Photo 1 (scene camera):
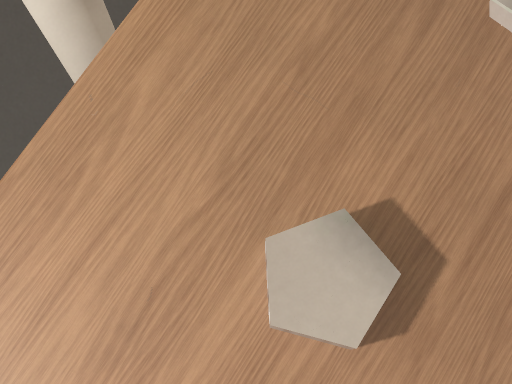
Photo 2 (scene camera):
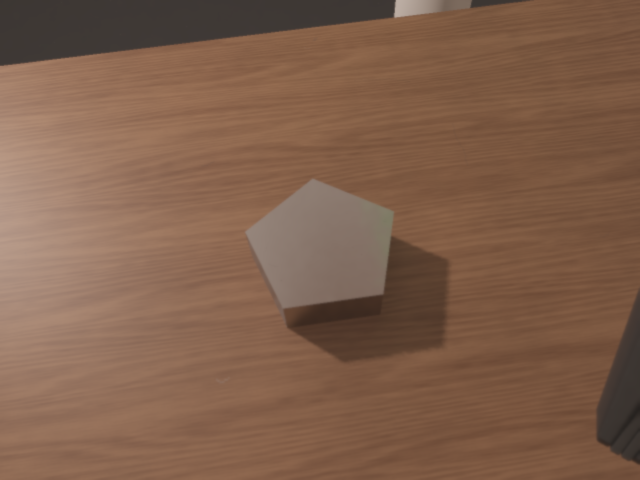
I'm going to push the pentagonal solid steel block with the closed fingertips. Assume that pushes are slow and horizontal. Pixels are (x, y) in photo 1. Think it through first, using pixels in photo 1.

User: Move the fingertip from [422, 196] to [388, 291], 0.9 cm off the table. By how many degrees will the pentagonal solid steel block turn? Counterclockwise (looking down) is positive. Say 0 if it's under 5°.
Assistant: Center of mass: [325, 280]
Looking along the push, its line passes 3.0 cm left of the center of mass.
Pushing on the left turns it clockwise.
Answer: -19
